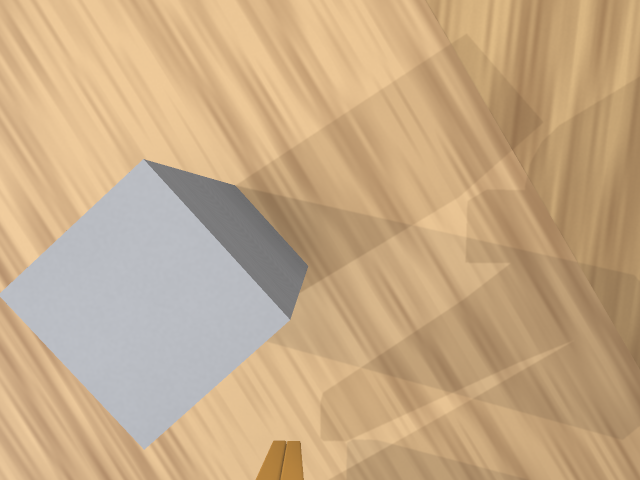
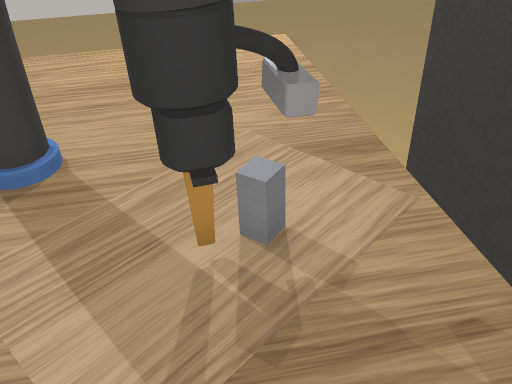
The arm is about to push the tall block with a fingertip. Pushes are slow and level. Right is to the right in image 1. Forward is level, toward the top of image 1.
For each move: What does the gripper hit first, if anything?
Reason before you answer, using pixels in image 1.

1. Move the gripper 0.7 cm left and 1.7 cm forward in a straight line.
Path of the gripper's tip: (287, 464) to (262, 401)
Height above the table: 1.3 cm to 1.3 cm
Nothing is in the way.
Answer: Nothing
